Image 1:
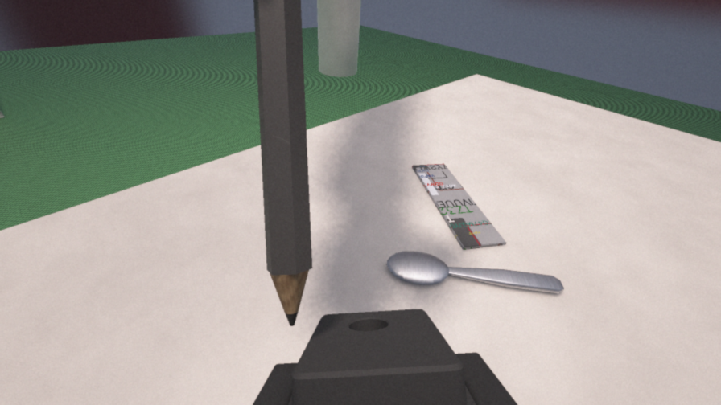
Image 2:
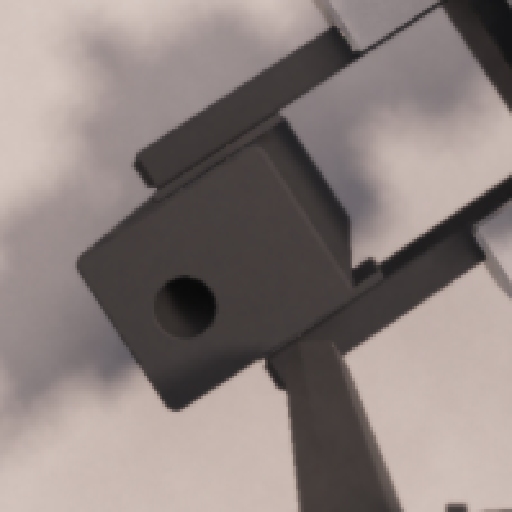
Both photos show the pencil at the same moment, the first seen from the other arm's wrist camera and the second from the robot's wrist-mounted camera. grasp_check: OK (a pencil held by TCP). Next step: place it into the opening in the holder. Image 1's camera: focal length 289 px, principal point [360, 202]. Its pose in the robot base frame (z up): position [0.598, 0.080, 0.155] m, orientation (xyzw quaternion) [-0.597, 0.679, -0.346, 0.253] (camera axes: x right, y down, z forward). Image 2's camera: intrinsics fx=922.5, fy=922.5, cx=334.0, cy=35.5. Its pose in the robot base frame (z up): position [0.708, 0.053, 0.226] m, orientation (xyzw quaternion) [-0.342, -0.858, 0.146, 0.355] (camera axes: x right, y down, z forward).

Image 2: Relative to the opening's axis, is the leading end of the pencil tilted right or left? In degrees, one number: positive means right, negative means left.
-3
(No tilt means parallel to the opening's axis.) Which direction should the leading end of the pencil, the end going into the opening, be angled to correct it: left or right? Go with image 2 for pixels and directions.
right
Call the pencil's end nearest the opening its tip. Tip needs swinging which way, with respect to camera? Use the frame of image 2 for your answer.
Toward the camera.
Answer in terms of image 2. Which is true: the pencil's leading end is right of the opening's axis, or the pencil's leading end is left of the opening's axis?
Right
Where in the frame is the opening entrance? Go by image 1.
[368, 323]
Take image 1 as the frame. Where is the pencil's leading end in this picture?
[292, 325]
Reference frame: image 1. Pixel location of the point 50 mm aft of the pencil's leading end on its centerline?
[281, 84]
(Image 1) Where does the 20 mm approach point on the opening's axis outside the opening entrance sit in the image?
[363, 246]
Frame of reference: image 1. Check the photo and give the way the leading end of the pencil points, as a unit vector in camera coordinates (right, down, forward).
[0.04, 1.00, 0.04]
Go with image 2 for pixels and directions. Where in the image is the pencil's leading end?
[311, 350]
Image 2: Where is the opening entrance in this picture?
[184, 308]
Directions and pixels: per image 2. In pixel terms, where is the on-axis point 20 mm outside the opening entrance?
[160, 349]
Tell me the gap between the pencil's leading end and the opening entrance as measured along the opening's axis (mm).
5.4 mm
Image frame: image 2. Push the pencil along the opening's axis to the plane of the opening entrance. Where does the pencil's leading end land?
[312, 339]
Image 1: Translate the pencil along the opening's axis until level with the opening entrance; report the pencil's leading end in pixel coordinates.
[293, 351]
